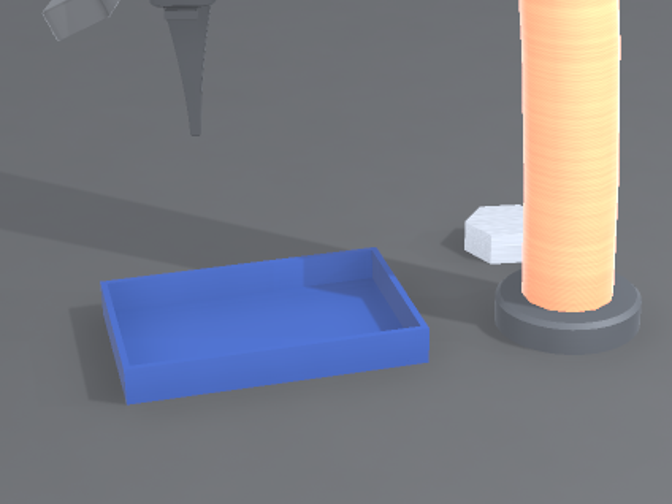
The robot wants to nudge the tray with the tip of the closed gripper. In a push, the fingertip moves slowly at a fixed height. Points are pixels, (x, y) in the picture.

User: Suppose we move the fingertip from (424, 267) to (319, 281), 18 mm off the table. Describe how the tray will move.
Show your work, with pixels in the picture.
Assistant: In the picture, it goes mostly left.
The center of mass is at (259, 328). Projected to the push's height, it's at (259, 311).
The push's line passes above the center of mass.
Pushing left, above the center of mass, turns it counterclockwise.
Answer: It slides, and turns counterclockwise by about 10° (seen from above).
